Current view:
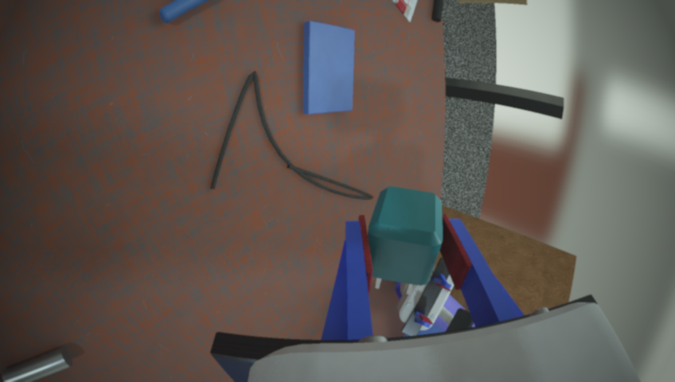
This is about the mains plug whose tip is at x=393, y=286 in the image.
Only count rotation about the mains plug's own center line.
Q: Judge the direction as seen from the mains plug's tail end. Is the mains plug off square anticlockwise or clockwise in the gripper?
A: Clockwise

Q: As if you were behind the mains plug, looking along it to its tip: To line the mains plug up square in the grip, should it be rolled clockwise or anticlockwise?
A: Anticlockwise

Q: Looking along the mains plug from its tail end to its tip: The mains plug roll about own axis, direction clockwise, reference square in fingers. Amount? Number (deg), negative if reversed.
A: 18

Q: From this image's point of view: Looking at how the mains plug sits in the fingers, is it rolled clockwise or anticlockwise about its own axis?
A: Clockwise
